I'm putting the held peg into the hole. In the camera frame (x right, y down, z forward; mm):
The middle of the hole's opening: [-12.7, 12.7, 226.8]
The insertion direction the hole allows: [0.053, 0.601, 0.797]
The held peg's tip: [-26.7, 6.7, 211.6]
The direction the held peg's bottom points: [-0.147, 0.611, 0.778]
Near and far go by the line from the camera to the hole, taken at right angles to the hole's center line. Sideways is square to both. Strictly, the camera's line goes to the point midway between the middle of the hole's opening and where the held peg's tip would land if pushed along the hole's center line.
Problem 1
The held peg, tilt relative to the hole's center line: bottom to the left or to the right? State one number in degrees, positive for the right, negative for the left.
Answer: -11
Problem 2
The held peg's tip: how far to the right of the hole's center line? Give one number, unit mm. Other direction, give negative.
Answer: -13.8
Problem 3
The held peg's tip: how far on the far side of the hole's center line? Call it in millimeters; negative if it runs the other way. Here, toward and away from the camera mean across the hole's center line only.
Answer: -1.2
